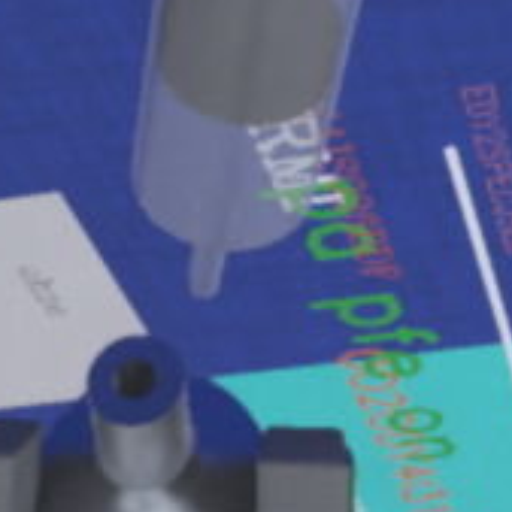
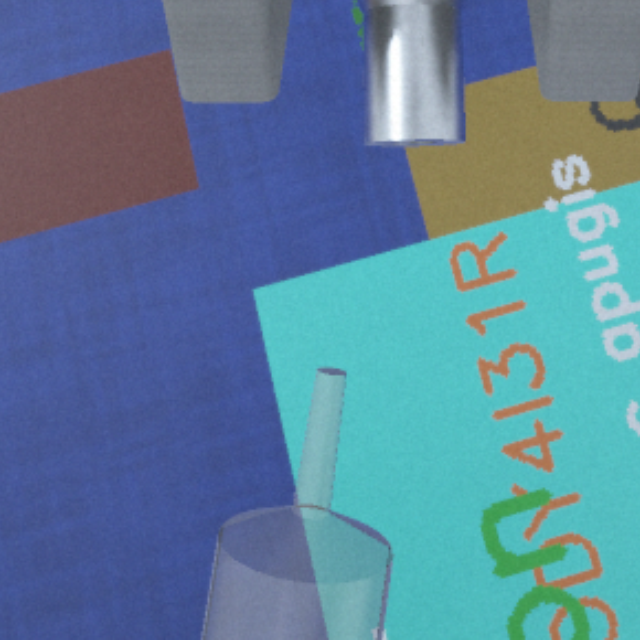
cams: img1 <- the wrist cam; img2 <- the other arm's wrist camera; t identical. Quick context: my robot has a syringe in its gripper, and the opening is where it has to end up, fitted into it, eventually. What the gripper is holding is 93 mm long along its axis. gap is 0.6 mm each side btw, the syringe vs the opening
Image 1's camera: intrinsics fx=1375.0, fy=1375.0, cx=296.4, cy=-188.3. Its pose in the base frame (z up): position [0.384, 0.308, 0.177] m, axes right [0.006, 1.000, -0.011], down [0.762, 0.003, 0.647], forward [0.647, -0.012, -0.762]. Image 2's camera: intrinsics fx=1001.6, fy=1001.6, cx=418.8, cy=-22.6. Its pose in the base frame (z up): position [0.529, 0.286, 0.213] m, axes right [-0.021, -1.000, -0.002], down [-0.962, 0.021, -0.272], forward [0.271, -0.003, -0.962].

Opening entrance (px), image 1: (135, 379)
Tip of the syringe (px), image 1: (202, 285)
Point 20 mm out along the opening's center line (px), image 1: (121, 282)
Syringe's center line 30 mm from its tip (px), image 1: (240, 84)
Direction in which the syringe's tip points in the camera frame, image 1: [-0.16, 0.83, 0.54]
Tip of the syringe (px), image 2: (331, 371)
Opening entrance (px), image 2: (415, 143)
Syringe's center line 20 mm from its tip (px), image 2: (302, 569)
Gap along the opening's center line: 24.2 mm
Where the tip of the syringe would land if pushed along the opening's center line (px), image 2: (331, 143)
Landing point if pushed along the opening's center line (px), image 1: (212, 404)

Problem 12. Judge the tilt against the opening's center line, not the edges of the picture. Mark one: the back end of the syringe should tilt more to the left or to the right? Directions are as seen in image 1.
left

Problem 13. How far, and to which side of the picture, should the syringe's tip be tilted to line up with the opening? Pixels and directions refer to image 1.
10.0° to the right

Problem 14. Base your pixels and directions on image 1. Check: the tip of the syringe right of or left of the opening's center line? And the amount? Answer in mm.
Right, 8.6 mm

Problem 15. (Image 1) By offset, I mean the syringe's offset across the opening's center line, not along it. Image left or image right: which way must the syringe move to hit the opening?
Image left

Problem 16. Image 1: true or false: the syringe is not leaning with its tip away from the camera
true

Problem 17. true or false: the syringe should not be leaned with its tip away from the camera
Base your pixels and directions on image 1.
false

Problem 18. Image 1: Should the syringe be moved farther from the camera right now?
Yes

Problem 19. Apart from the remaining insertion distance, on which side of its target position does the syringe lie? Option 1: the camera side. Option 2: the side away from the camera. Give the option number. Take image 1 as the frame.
1
